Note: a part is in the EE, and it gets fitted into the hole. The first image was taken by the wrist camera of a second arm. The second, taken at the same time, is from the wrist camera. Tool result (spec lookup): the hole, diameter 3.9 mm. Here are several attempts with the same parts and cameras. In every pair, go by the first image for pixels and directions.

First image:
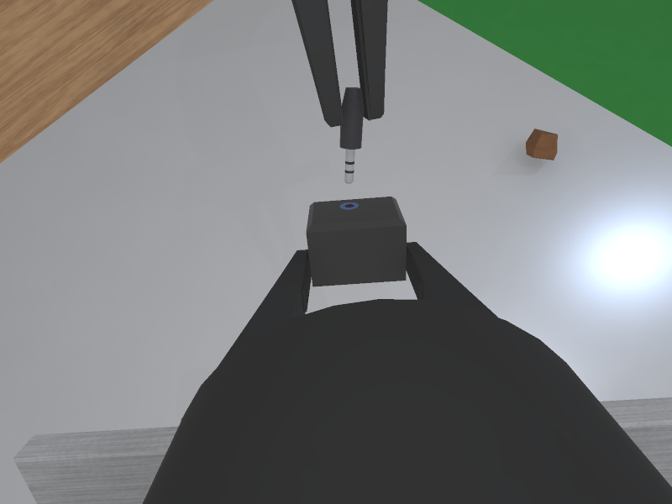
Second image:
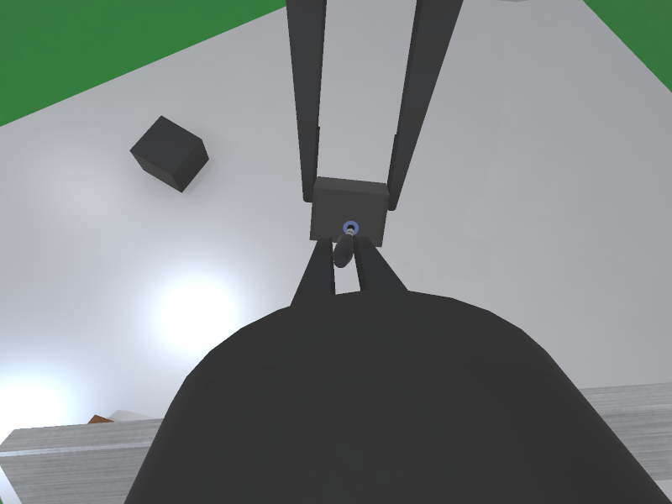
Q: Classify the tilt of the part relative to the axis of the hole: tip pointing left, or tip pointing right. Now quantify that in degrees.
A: Left, 6°
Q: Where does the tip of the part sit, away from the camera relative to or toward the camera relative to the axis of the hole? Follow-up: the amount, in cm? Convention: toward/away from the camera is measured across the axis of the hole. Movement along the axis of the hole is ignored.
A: Toward, 0.21 cm
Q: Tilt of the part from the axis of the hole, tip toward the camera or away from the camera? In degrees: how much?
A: Toward, 1°
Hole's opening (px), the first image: (349, 205)
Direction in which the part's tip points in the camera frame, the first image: [-0.03, 0.89, 0.46]

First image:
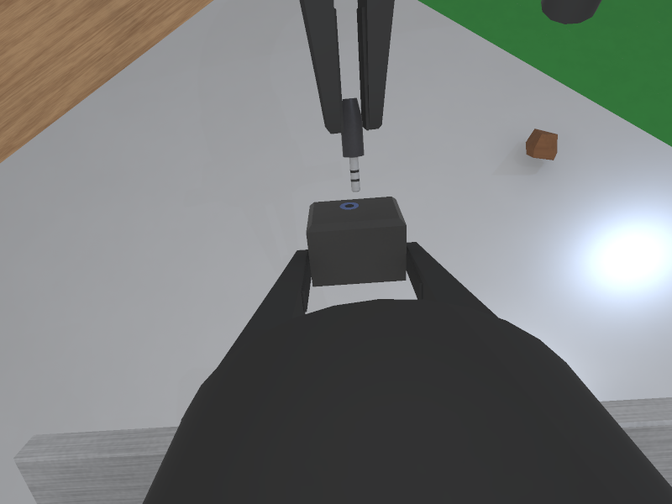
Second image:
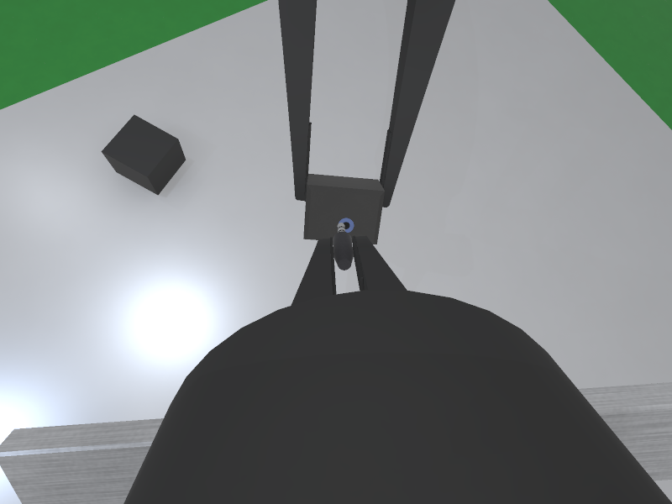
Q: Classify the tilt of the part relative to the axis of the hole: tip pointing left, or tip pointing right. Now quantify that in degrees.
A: Right, 1°
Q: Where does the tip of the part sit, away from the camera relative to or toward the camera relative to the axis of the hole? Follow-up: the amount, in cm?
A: Toward, 0.22 cm
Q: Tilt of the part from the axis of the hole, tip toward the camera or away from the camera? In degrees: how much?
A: Toward, 7°
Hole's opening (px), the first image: (349, 205)
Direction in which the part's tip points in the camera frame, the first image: [0.09, 0.93, 0.35]

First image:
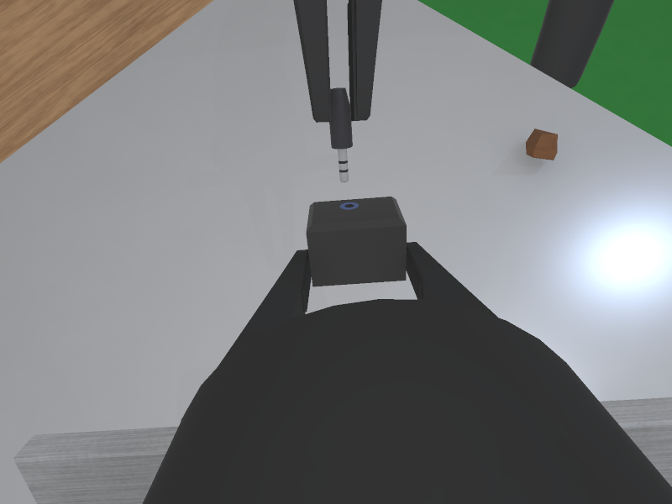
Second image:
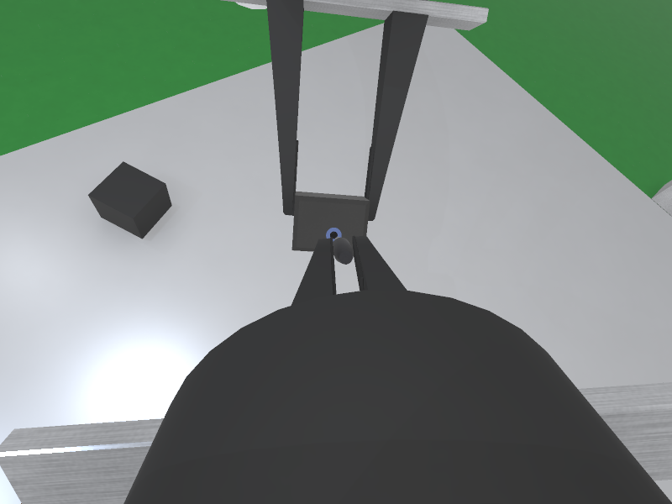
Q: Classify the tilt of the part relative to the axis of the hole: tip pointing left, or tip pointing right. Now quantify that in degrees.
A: 0°
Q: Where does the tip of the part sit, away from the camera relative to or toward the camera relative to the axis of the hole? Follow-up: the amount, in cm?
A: Away, 0.03 cm
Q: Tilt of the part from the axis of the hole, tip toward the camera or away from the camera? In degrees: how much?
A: 0°
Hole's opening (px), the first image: (349, 205)
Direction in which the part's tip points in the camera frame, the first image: [0.07, 0.88, 0.47]

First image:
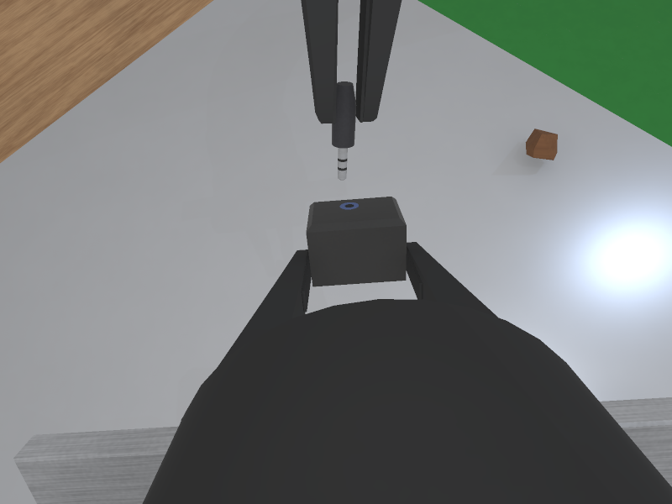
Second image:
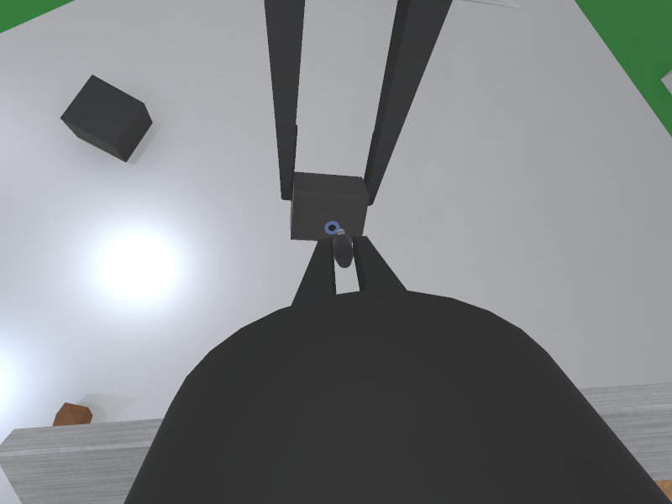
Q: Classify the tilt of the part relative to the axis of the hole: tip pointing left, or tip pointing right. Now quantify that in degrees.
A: Left, 5°
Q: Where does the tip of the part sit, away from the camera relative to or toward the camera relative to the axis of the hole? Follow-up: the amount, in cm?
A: Toward, 0.56 cm
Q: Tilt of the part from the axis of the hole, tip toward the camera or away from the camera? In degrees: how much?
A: Away, 9°
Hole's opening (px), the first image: (349, 205)
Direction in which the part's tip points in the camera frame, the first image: [-0.02, 0.80, 0.60]
